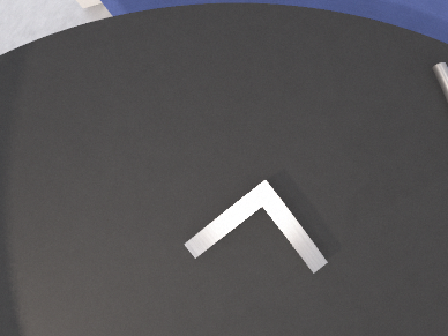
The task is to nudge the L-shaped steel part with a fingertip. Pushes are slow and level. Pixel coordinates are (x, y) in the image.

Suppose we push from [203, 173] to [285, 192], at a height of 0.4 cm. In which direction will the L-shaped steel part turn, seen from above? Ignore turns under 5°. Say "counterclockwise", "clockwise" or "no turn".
clockwise
